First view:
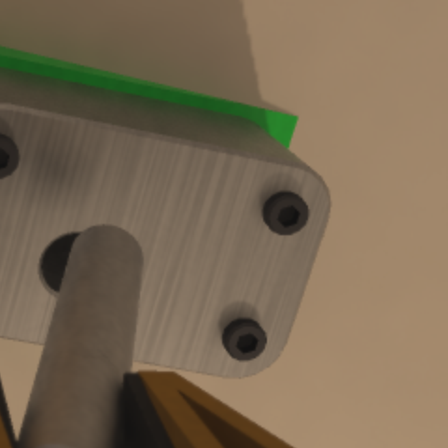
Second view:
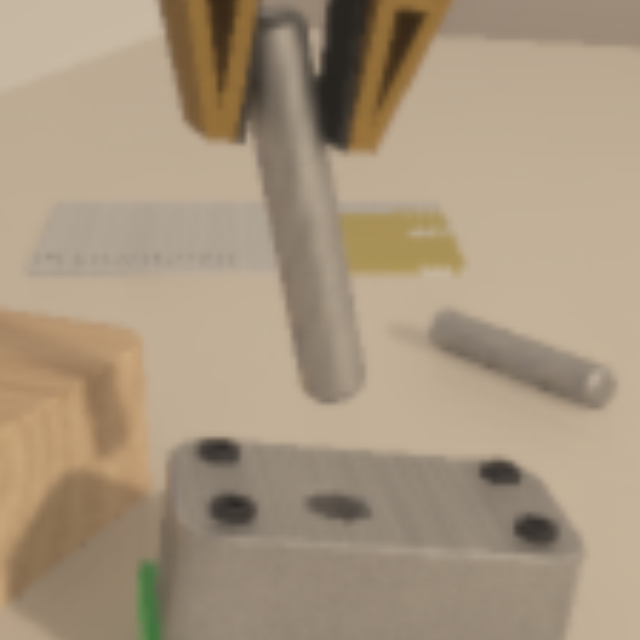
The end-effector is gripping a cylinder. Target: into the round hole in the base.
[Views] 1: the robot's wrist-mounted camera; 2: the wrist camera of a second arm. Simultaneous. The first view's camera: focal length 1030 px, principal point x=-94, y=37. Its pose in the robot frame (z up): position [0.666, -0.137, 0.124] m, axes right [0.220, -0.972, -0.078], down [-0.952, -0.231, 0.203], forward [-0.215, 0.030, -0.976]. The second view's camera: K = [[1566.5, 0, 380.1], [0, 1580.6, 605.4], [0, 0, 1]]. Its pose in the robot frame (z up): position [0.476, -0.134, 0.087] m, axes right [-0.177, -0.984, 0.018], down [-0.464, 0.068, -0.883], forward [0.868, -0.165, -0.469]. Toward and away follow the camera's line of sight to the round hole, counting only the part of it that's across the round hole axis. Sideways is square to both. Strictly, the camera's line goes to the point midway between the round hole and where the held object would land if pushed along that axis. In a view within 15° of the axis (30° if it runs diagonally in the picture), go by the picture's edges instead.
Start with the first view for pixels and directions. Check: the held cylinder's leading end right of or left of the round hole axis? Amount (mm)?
right, 3.4 mm
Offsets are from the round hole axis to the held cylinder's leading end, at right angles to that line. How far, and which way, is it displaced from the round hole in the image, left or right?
3.4 mm right
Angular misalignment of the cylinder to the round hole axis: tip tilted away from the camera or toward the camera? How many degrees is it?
away, 9.7 degrees
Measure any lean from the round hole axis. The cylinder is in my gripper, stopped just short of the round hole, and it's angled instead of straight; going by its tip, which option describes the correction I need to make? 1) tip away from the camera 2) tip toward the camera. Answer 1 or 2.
2
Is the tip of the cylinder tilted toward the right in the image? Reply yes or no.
yes
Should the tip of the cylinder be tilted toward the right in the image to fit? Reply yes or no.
no
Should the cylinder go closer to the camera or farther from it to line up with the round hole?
Farther
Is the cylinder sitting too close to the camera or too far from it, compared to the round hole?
Too close
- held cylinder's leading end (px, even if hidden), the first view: x=107, y=254
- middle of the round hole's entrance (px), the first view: x=76, y=266
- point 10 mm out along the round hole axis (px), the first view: x=98, y=312
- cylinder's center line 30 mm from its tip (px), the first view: x=73, y=429
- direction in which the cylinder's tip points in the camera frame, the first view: [0.26, -0.20, 0.94]
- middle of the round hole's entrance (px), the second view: x=338, y=503
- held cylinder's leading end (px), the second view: x=336, y=392
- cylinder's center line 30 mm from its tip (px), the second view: x=283, y=101
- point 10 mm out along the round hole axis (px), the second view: x=351, y=412
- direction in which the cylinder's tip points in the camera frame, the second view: [0.15, 0.83, 0.53]
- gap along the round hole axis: 9.9 mm
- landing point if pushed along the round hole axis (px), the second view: x=323, y=480
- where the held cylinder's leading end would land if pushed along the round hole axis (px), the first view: x=84, y=213
